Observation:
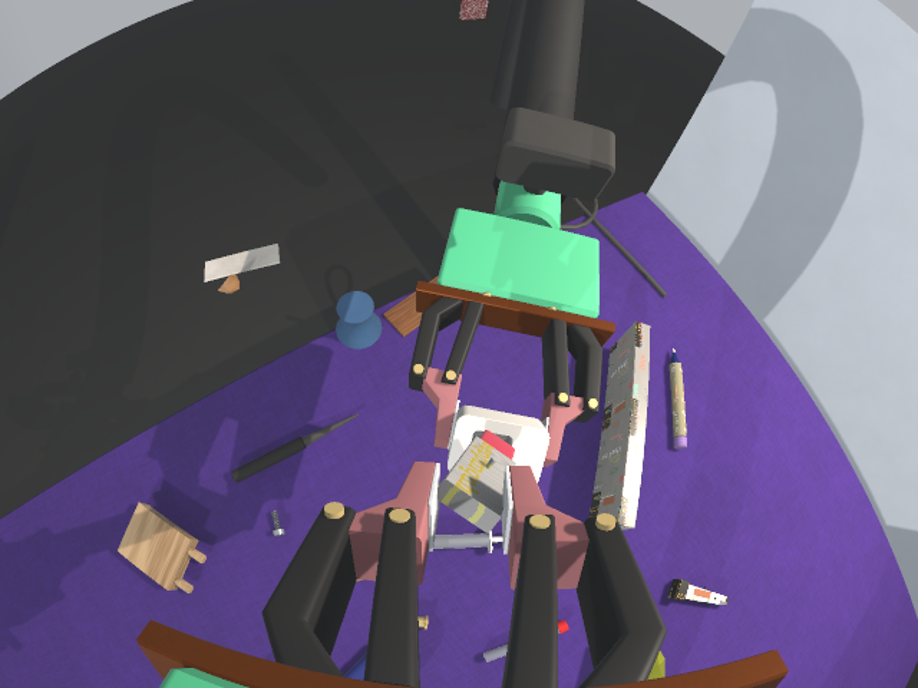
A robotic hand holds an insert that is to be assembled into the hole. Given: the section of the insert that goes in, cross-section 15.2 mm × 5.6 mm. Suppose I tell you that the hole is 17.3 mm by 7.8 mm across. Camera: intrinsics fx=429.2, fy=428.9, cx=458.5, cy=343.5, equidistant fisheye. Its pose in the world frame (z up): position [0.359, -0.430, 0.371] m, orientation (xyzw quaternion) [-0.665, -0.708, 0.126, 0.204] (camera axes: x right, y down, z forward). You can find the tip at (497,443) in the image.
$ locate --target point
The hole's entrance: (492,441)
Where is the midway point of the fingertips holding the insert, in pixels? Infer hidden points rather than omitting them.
(471,487)
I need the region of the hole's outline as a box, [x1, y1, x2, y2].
[471, 430, 512, 452]
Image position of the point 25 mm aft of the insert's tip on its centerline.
(488,462)
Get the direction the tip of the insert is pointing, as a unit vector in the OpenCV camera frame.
[0.21, -0.03, 0.98]
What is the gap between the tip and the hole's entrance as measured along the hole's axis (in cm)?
0.6
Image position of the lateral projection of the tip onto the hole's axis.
(493,446)
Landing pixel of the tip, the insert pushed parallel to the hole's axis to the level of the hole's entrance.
(496,439)
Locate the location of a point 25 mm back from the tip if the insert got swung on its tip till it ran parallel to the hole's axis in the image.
(502,465)
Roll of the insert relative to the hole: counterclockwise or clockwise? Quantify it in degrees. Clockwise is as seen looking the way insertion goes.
21° clockwise
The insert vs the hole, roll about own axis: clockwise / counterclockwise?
clockwise
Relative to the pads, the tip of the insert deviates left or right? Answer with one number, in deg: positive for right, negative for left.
10
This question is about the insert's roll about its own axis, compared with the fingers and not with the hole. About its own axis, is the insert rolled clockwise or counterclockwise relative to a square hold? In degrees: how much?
31° clockwise
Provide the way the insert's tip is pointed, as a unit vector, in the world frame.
[-0.48, 0.30, -0.82]
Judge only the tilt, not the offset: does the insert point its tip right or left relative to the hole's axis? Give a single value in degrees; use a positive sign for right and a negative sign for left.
11
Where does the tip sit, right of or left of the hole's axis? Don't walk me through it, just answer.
right
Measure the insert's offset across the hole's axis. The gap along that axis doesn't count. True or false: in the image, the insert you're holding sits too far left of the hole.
False
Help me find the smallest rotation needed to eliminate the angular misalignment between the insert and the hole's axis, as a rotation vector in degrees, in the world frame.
[-10, 1, 6]
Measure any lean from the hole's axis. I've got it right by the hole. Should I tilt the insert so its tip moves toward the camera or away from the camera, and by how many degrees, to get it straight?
Tip toward the camera, 5°
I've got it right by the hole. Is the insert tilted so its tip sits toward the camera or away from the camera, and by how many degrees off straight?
Tip away from the camera, 5°
